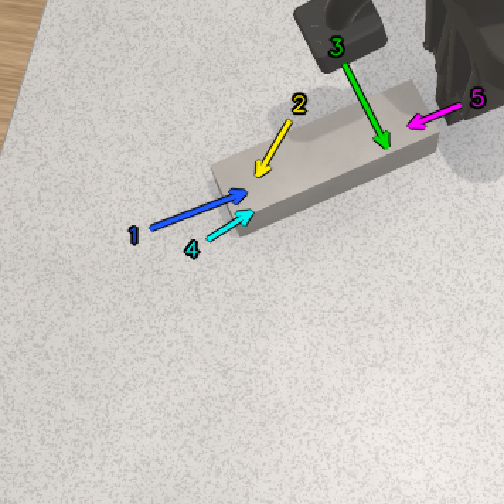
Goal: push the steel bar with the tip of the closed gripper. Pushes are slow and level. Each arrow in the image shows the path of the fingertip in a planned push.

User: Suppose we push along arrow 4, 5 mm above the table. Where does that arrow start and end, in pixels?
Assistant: From (208, 238) to (250, 212)

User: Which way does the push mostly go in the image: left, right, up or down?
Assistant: right

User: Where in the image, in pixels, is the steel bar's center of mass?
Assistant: (326, 158)

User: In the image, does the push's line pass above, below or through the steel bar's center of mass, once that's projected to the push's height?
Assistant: Through it

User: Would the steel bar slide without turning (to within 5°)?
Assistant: Yes
